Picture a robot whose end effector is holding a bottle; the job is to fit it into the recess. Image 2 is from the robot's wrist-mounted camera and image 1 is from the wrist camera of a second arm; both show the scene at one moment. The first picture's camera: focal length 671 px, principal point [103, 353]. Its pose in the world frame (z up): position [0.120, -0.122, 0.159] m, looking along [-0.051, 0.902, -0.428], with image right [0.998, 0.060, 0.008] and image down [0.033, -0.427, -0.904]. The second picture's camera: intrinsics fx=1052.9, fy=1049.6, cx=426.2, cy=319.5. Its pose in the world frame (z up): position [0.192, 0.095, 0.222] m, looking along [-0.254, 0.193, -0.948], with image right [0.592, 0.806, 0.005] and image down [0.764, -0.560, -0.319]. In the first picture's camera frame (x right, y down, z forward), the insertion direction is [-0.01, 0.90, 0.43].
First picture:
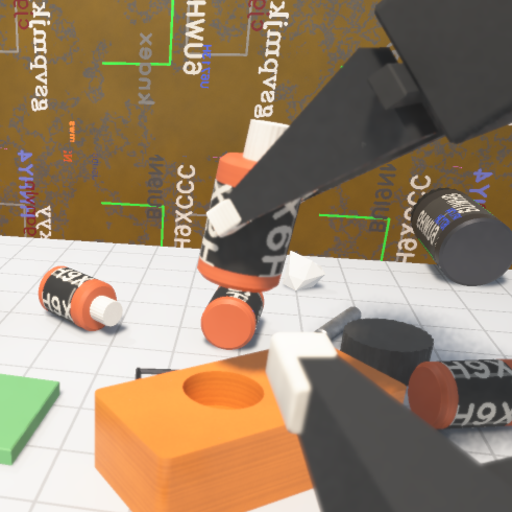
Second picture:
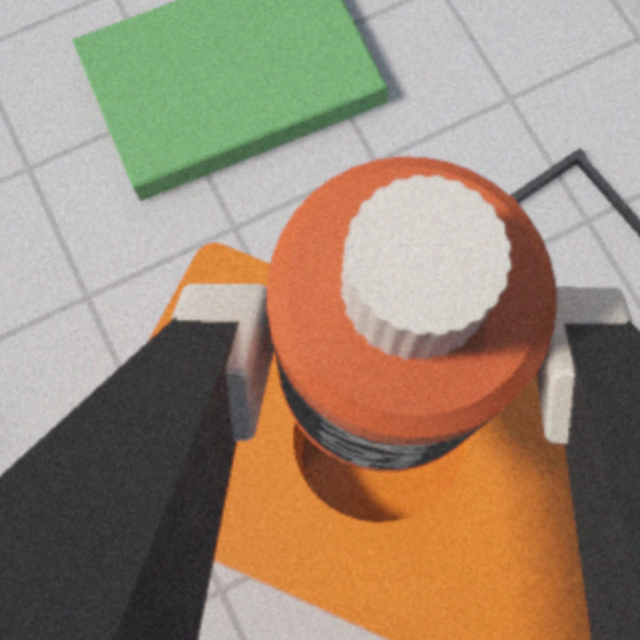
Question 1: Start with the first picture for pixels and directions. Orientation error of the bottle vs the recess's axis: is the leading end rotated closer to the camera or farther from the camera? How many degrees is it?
3° closer
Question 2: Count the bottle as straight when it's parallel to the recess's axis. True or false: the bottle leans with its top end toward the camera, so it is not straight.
False
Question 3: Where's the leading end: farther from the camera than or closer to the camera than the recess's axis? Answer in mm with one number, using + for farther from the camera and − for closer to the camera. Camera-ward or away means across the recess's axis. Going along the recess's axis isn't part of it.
2.3
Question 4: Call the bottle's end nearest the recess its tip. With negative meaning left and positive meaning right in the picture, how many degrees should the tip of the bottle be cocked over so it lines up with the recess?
7°
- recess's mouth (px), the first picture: [223, 389]
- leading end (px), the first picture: [236, 279]
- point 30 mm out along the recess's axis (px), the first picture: [229, 318]
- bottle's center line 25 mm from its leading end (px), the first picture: [252, 212]
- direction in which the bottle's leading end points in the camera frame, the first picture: [-0.14, 0.90, 0.41]
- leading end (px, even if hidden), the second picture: [386, 366]
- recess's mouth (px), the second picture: [380, 434]
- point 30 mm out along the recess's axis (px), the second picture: [373, 392]
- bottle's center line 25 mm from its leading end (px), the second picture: [401, 326]
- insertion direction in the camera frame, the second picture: [0.00, 0.32, 0.95]
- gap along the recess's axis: 44.5 mm
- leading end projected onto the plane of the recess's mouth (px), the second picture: [394, 434]
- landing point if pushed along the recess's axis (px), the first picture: [226, 386]
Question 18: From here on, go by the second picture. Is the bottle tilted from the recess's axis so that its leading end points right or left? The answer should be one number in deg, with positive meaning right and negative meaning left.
-6
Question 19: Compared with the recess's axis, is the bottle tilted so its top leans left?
no
